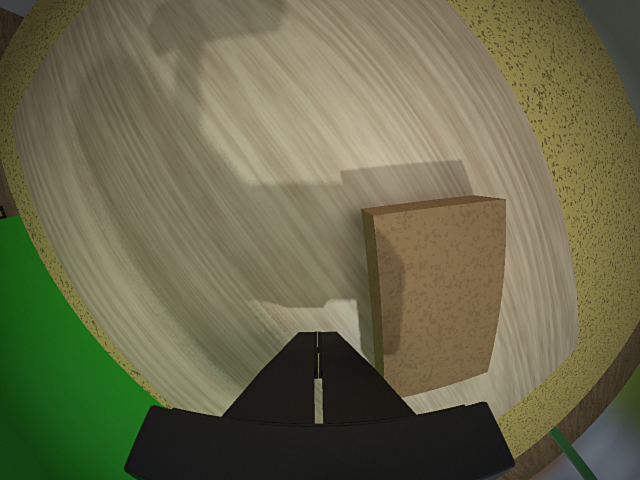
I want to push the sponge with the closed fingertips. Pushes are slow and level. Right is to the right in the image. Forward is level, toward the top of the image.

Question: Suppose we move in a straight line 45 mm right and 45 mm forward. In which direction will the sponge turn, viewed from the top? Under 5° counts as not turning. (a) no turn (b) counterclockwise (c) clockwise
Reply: c
